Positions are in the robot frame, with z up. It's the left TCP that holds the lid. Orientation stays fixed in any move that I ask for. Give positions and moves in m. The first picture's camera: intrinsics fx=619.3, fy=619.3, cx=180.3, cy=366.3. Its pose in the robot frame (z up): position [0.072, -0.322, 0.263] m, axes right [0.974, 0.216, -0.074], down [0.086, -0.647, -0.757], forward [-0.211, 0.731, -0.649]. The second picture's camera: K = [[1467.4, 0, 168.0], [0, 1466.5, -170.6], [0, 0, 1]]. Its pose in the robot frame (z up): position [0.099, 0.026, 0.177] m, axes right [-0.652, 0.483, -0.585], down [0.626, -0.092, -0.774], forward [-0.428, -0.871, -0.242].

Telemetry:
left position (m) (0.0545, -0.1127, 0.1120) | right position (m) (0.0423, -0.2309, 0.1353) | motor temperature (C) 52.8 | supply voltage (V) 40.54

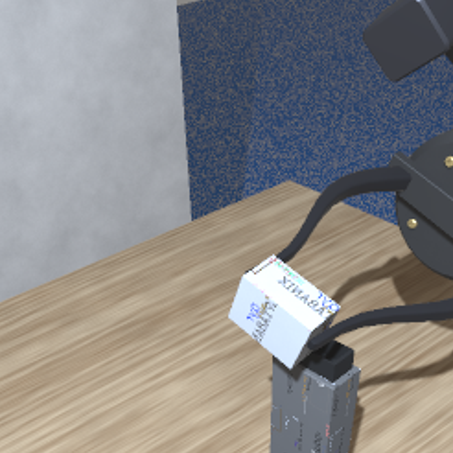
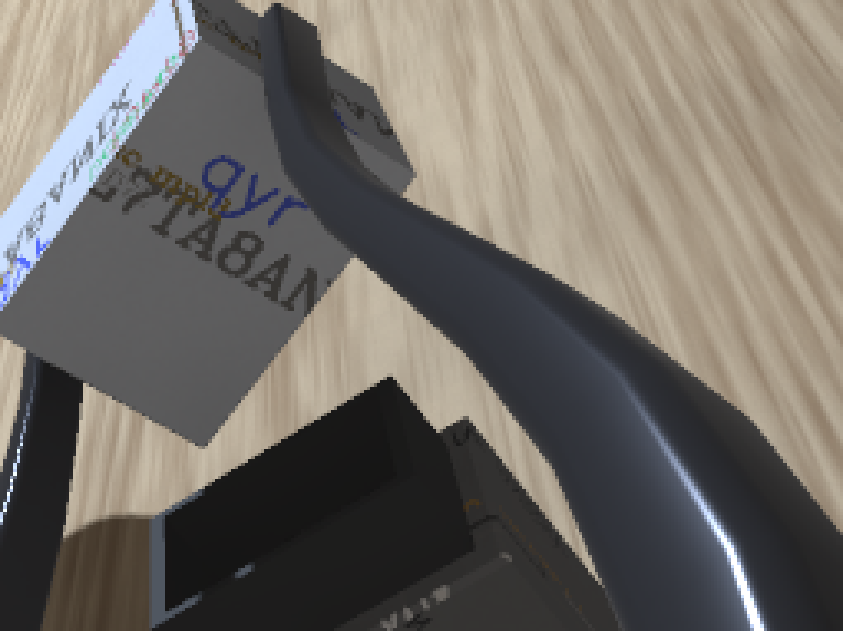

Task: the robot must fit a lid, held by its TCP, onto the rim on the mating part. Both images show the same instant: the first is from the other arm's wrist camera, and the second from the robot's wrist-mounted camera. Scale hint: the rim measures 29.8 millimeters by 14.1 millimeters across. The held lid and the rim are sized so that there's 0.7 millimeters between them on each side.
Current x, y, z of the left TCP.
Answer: (0.0545, -0.1127, 0.1120)
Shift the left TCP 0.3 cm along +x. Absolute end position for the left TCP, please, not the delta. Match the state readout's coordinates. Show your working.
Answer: Now at (0.0545, -0.1127, 0.1120)
Move by (0.0030, 0.0000, 0.0000)
x: 0.0545 + 0.0030 = 0.0575
y: -0.1127 + 0.0000 = -0.1127
z: 0.1120 + 0.0000 = 0.1120
Answer: (0.0575, -0.1127, 0.1120)
